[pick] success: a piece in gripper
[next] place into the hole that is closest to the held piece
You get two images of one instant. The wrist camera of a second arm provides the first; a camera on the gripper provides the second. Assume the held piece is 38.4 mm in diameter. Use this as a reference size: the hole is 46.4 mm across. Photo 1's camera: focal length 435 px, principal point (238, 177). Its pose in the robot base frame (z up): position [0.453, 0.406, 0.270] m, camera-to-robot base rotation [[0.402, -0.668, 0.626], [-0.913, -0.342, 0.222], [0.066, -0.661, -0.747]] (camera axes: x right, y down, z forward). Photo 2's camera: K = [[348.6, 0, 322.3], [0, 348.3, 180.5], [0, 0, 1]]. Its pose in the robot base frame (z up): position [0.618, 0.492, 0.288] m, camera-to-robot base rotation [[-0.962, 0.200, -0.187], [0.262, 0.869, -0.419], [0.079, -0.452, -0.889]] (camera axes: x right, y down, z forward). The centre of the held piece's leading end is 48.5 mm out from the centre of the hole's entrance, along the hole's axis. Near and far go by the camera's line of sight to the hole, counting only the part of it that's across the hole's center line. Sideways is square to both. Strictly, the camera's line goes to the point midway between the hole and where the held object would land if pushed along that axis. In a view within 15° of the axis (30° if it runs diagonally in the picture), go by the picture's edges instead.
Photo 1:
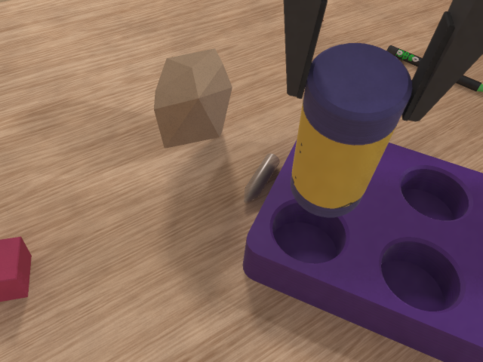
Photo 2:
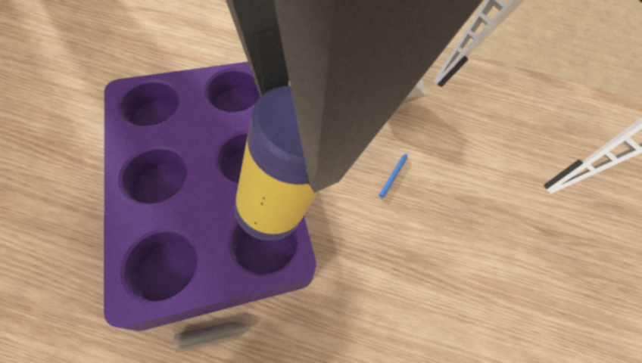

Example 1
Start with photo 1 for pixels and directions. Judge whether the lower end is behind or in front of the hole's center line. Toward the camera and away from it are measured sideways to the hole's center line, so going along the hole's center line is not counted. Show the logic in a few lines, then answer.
Photo 1: lower end at (326, 186), hole at (309, 229)
Photo 2: lower end at (268, 210), hole at (264, 240)
Let g be the gap along the axis, d the offset away from photo 1's camera, and s the offset to the right in photo 1
s ≈ 1.1 mm
In photo 1 it looks 24.5 mm out along the axis: 0.6 g + 0.8 d = 24.5
In photo 2 it looks 5.9 mm across the axis (right is positive): -1.0 d - 0.02 s = 5.9
Solving: g = 48.7 mm, d = -5.9 mm
Final answer: in front
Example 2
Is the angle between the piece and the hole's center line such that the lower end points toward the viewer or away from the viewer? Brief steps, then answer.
If it were straight, the piece would be seen about 43° from end-on
It's seen about 30° from end-on
Its upper end leans 43 - 30 = 13° toward the viewer, so its lower end points away from the viewer
Final answer: away
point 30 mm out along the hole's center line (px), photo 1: (319, 199)
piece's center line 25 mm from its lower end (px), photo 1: (333, 161)
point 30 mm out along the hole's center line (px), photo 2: (261, 225)
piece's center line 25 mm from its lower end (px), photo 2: (275, 190)
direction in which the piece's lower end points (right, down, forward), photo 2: [-0.29, 0.48, 0.83]
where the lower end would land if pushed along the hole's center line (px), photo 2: (272, 236)
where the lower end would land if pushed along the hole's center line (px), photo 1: (309, 237)
